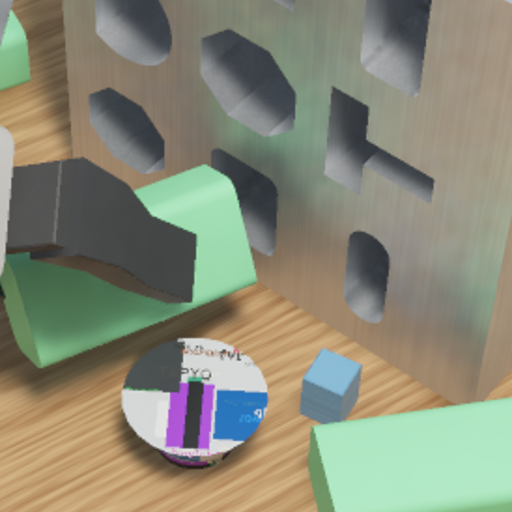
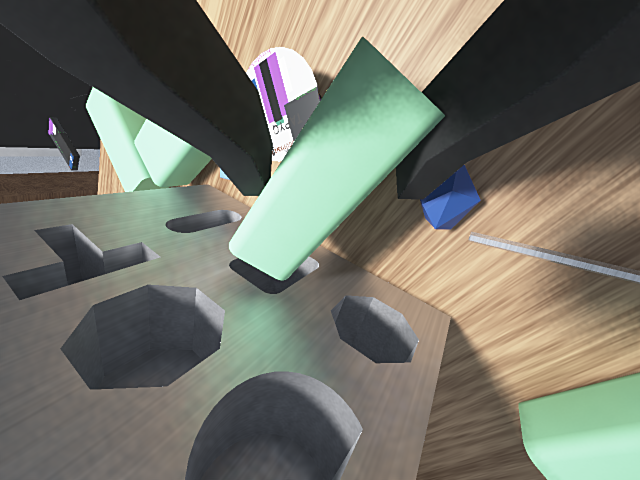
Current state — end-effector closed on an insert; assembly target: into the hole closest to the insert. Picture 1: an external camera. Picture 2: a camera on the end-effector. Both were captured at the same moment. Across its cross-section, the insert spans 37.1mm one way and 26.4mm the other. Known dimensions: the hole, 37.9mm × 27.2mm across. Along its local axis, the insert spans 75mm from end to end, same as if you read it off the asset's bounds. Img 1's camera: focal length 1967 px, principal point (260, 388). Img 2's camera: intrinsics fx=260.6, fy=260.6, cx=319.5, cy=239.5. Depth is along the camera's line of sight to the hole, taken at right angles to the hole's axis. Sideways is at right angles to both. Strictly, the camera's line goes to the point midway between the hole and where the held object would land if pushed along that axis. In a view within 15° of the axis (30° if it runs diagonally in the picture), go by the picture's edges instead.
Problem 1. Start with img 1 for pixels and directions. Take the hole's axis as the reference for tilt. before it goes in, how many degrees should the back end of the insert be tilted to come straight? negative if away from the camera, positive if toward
+12°
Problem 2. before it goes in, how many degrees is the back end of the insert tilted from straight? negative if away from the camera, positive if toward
-12°
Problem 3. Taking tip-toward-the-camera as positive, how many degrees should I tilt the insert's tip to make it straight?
-12 degrees
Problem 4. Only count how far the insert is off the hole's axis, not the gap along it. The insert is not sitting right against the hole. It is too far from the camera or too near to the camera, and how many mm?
Too near to the camera, by 5.4 mm.
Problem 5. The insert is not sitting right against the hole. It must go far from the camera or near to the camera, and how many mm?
Far from the camera, by 5.4 mm.
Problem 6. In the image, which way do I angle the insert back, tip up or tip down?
Tip up
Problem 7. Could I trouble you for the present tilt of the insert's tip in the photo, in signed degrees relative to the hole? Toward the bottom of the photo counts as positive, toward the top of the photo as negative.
+21°
